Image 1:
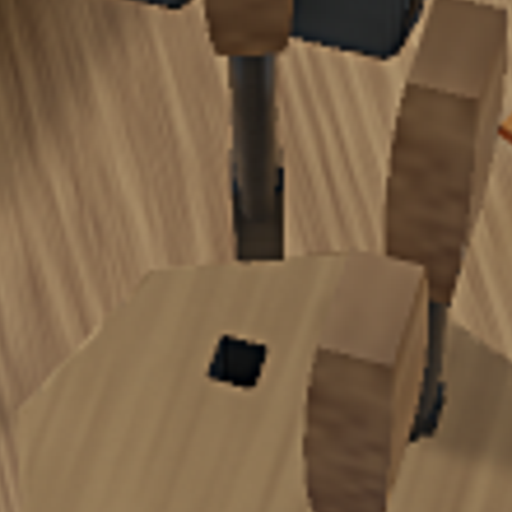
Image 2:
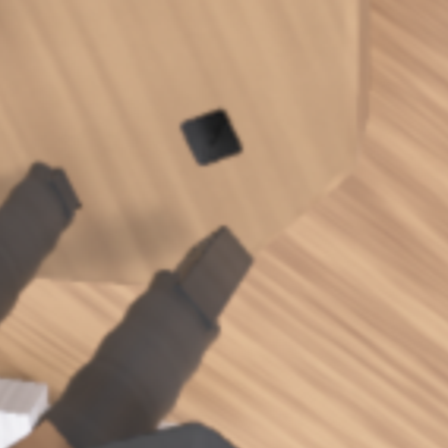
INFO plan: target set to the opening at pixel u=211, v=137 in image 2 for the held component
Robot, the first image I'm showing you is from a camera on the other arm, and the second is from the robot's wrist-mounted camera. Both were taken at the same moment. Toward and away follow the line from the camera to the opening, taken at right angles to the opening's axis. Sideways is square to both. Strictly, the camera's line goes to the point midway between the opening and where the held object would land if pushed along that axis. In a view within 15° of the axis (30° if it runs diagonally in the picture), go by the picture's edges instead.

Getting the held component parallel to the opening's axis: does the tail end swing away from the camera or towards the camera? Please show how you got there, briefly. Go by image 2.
If it were straight, the held component would be seen about 29° from end-on
It's seen about 27° from end-on
Its tail end leans 29 - 27 = 2° towards the camera, so its leading end points away from the camera
So: Away
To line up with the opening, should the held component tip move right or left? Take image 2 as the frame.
Left
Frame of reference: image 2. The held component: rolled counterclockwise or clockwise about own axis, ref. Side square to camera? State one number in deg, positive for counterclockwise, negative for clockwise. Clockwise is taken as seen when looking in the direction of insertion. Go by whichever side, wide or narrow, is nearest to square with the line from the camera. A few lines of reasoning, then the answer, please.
Across its leading end, its midline runs from (206, 235) to (238, 273)
Square to the camera, that would run from (202, 240) to (243, 269)
So it's rolled about 17° clockwise
So: -17
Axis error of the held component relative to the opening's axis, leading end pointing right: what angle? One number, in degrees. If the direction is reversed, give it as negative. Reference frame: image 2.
6
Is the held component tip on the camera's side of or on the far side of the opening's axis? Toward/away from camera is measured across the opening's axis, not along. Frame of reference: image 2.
Far side
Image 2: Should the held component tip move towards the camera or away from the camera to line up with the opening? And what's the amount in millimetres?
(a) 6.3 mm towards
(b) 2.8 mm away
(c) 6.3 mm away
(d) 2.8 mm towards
a
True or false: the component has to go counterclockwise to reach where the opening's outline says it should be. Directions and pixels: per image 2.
False.
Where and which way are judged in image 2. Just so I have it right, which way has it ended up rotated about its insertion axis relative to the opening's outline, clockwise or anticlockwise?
Anticlockwise
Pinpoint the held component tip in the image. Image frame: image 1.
(259, 240)
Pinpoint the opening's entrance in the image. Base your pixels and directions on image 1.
(237, 362)
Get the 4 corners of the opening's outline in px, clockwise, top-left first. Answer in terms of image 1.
(221, 334), (269, 346), (254, 390), (205, 377)
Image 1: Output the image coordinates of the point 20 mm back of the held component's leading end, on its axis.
(255, 152)
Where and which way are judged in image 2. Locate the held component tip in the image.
(222, 254)
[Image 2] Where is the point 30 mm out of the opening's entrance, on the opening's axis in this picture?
(146, 259)
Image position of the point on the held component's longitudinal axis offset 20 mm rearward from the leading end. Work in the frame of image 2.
(165, 335)
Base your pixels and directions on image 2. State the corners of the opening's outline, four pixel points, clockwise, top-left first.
(177, 123), (224, 106), (245, 152), (198, 168)
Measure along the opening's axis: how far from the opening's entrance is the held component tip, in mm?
12.0 mm
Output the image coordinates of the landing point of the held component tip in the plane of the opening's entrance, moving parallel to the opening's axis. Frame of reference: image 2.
(242, 207)
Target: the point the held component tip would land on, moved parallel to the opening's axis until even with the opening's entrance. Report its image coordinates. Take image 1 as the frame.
(262, 295)
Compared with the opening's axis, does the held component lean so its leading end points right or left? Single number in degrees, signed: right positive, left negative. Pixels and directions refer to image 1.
0
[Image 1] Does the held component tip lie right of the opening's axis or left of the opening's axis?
Right
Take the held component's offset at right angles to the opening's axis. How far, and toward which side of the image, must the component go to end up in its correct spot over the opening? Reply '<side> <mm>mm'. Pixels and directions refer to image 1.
left 3.3mm
